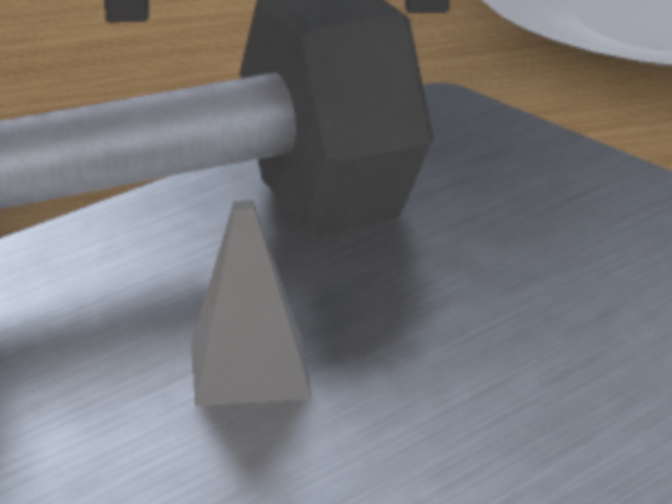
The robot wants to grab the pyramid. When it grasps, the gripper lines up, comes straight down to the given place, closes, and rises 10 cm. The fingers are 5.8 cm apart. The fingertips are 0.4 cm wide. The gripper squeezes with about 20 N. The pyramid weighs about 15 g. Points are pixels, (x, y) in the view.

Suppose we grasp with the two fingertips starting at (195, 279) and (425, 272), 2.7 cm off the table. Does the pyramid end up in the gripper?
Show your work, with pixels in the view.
Way in: clear.
The fingers overlap it by 2.1 cm from their tips.
Width at the pads: 1.5 cm
Once gripped, the pads press on it about 15° from head-on.
Weight: about 15 g
Center of mass: (248, 324), 0.2 cm horizontally from the middle of where it's gripped
The pads can hold that.
Answer: Yes.
